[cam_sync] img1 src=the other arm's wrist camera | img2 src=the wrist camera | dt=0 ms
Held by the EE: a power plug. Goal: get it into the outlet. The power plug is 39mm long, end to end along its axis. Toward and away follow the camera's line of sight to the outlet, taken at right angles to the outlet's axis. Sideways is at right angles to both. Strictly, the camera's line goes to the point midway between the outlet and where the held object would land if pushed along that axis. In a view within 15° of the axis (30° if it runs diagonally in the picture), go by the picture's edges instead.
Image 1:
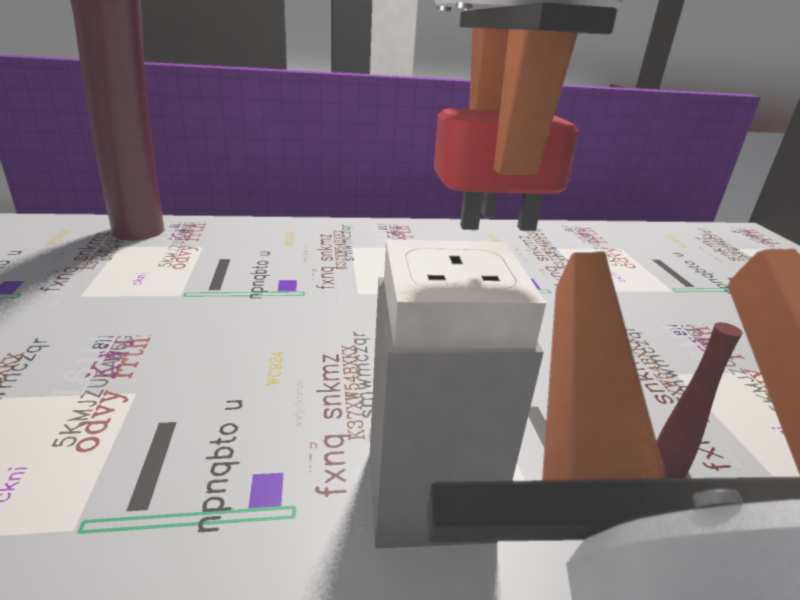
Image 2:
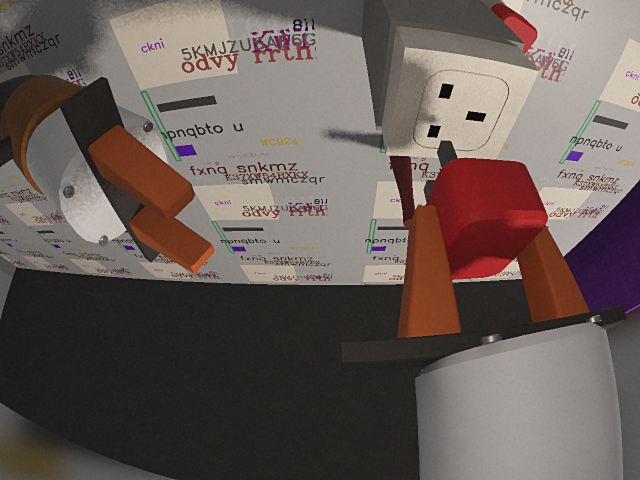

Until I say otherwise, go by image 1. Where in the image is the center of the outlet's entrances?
x=459, y=267

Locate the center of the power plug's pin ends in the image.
x=491, y=220

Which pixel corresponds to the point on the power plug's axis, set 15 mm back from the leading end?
x=496, y=182

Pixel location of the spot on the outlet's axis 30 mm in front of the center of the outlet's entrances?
x=468, y=197

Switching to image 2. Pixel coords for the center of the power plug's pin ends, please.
x=458, y=166

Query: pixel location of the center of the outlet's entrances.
x=460, y=114

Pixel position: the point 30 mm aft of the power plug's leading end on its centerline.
x=478, y=231

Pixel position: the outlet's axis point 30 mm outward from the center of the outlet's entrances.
x=480, y=166

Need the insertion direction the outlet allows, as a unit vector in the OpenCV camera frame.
[0.02, -0.86, 0.51]

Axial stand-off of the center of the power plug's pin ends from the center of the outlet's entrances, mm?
22.4 mm

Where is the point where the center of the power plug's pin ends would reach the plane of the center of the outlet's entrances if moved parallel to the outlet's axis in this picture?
x=445, y=129

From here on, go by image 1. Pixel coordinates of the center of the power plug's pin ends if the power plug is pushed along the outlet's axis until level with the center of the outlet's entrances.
x=483, y=272

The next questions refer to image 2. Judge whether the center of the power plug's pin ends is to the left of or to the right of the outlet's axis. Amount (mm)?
Left, 8.5 mm

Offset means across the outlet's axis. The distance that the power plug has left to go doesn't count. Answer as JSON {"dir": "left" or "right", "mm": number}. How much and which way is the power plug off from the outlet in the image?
{"dir": "left", "mm": 8.5}

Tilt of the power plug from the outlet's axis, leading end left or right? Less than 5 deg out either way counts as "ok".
ok

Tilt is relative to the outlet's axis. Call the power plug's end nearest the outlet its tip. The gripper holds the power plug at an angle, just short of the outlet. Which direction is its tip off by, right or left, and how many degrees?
Left, 2 degrees

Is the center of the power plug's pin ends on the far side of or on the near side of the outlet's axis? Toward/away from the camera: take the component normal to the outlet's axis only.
Far side

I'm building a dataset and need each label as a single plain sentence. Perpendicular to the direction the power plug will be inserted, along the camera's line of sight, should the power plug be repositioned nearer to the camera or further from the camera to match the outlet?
It should be repositioned nearer to the camera.
